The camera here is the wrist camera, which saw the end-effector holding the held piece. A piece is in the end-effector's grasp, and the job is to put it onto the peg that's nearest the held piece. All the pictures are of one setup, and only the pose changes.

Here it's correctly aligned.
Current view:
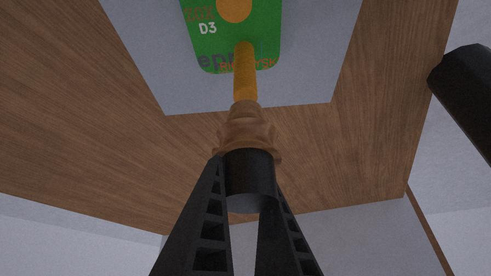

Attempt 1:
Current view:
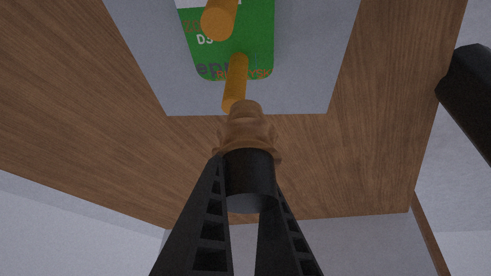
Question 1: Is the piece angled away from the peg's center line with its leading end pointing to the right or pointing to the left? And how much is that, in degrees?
5 degrees left
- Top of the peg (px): (232, 107)
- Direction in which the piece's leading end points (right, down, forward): [-0.02, -0.80, 0.59]
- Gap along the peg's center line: 1.13 cm

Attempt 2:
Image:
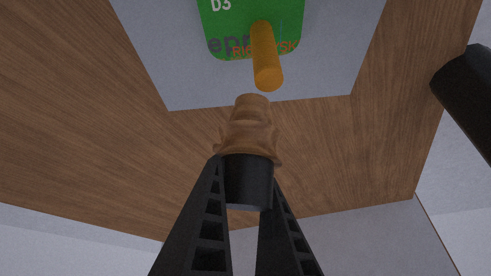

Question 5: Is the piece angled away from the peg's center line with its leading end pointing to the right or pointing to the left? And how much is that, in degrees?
9 degrees right

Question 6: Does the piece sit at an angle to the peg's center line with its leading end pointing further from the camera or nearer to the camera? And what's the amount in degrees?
12 degrees nearer
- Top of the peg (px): (269, 80)
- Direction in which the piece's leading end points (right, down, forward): [0.09, -0.91, 0.41]
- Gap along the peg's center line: 0.39 cm

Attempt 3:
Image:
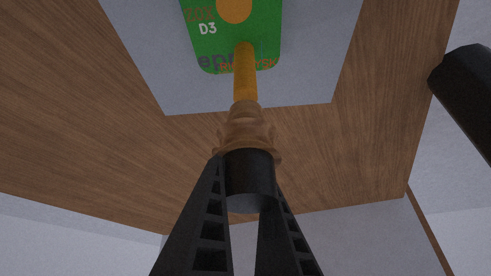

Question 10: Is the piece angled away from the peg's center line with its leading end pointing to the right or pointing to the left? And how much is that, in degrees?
0 degrees

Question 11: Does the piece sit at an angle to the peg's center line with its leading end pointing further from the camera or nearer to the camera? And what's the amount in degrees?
0 degrees
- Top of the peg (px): (245, 98)
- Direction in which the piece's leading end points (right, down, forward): [-0.02, -0.80, 0.59]
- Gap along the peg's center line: 1.02 cm

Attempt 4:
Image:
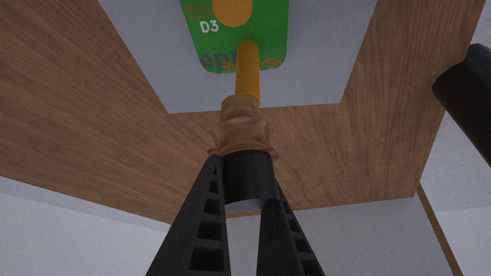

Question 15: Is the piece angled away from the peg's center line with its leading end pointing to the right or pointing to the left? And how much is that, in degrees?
8 degrees left

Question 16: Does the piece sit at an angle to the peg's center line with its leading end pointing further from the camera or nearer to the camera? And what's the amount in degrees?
5 degrees nearer
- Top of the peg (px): (247, 103)
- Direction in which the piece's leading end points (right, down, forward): [-0.12, -0.87, 0.47]
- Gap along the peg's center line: 0.35 cm

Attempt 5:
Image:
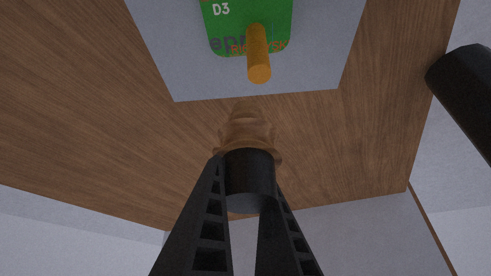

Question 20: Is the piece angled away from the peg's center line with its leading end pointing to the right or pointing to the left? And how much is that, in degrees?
1 degree right

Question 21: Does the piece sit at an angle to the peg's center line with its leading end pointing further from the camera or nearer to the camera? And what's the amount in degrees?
1 degree further
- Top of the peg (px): (259, 74)
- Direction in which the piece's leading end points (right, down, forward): [0.00, -0.80, 0.60]
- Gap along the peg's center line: 2.47 cm

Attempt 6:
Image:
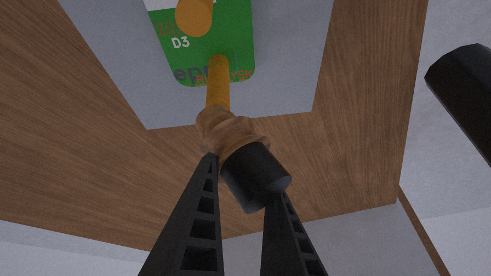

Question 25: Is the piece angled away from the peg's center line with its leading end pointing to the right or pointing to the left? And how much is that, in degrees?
30 degrees left
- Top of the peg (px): (217, 110)
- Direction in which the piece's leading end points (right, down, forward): [-0.55, -0.67, 0.50]
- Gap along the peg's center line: 0.92 cm

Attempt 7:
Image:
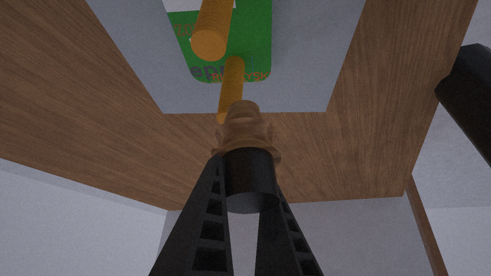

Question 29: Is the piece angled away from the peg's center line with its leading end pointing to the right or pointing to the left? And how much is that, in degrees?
6 degrees left

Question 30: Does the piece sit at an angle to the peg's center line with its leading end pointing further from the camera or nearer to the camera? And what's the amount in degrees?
7 degrees further
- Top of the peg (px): (228, 119)
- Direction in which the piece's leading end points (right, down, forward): [-0.06, -0.79, 0.61]
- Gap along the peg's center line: 0.17 cm
